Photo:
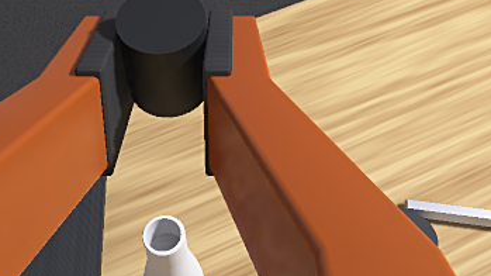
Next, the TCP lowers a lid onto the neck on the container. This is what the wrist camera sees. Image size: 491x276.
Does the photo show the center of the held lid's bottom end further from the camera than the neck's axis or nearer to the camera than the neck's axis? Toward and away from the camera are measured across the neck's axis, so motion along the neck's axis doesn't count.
Further
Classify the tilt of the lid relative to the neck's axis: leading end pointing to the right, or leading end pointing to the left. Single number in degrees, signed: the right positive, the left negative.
0
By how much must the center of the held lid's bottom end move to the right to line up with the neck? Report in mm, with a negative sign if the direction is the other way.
-8
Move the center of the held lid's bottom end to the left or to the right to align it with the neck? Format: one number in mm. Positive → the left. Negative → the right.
8
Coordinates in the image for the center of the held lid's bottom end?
(169, 85)
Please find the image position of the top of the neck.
(163, 234)
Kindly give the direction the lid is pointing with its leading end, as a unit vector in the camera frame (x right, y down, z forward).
[0.02, 0.62, 0.79]
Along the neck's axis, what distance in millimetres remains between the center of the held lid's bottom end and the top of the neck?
62 mm
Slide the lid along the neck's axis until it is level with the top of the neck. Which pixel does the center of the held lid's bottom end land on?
(188, 216)
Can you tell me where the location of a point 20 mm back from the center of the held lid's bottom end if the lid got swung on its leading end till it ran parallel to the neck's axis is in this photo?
(161, 21)
